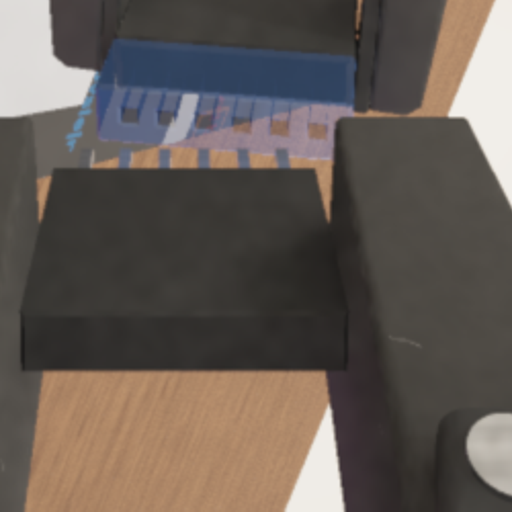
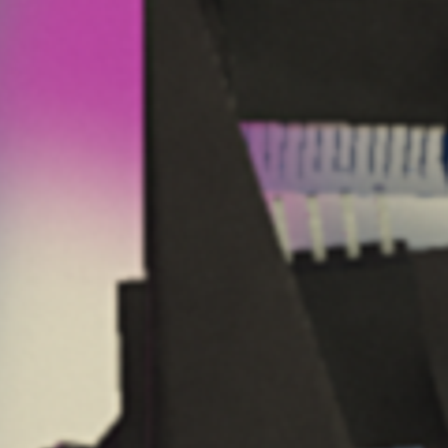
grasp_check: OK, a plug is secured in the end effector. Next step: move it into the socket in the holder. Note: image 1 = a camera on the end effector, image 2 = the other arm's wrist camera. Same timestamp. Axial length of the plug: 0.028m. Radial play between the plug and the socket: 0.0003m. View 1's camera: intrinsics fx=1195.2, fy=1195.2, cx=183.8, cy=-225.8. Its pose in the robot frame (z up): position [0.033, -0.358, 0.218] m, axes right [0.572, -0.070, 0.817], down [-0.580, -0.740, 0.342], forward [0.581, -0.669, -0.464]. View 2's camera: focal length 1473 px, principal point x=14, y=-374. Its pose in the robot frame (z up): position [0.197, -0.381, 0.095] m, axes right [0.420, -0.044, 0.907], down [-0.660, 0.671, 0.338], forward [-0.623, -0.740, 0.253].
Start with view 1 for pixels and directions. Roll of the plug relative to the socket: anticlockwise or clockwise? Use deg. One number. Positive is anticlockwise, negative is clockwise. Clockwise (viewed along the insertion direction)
0

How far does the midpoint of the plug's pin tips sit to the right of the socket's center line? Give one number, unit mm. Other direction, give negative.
-3

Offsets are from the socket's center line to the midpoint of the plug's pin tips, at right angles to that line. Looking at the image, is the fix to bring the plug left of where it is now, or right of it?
The fix is to bring it right.

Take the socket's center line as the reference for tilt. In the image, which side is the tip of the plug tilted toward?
Left

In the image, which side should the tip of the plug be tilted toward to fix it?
Right

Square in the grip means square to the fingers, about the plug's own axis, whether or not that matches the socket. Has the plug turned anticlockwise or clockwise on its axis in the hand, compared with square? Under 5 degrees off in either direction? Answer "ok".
ok

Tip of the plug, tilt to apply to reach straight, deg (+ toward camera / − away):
14°

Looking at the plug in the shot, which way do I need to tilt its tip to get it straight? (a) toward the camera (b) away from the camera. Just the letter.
a

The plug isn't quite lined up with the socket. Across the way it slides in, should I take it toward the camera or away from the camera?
toward
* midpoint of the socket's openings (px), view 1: x=221, y=124
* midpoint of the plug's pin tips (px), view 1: x=184, y=154
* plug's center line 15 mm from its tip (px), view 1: x=184, y=241
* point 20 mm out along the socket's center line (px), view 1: x=187, y=283
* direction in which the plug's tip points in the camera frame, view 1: [0.00, -0.14, 0.99]
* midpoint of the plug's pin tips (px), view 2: x=294, y=196
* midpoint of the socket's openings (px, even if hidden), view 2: x=325, y=175
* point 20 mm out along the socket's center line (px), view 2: x=315, y=328
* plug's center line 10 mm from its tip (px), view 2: x=307, y=285
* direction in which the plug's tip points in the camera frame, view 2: [-0.16, -0.98, -0.12]
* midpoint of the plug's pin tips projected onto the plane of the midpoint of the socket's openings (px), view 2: x=295, y=168
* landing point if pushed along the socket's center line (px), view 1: x=190, y=129

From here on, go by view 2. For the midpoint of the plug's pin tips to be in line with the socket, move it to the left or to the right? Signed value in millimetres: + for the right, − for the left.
3

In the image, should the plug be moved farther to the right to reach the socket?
Yes
